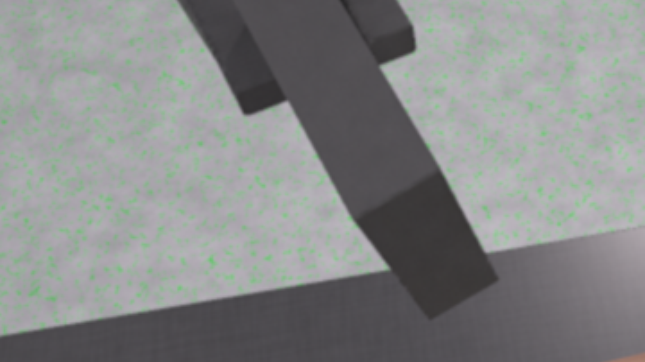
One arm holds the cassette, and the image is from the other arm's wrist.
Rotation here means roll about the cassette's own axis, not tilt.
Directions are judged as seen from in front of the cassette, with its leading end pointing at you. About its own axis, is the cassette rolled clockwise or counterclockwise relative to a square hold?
counterclockwise
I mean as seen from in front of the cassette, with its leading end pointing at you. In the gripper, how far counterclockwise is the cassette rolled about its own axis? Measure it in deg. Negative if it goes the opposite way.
12.4
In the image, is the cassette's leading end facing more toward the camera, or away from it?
toward
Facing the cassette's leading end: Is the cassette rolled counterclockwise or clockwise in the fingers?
counterclockwise
